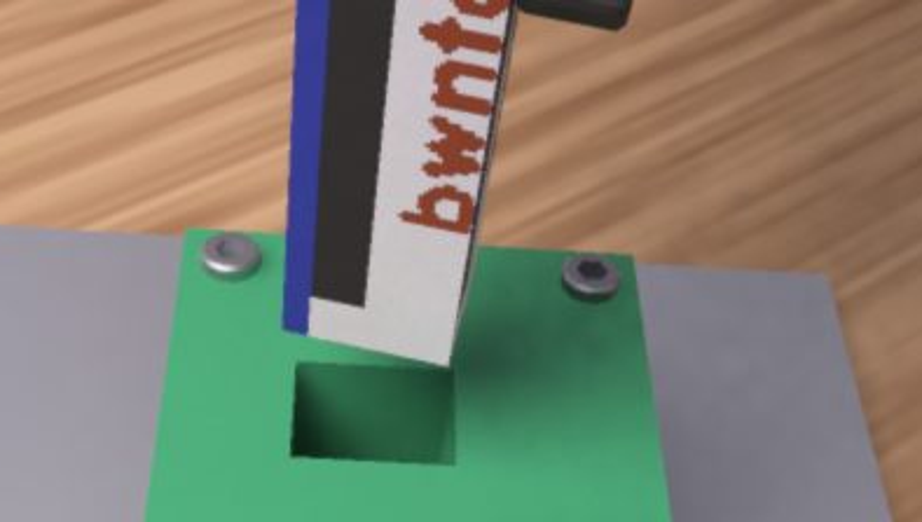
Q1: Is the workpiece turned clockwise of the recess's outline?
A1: Yes.
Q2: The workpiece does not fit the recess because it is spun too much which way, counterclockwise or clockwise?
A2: clockwise
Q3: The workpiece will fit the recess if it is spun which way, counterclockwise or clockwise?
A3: counterclockwise
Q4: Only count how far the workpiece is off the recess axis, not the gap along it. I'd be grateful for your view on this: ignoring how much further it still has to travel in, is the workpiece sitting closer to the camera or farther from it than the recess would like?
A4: closer
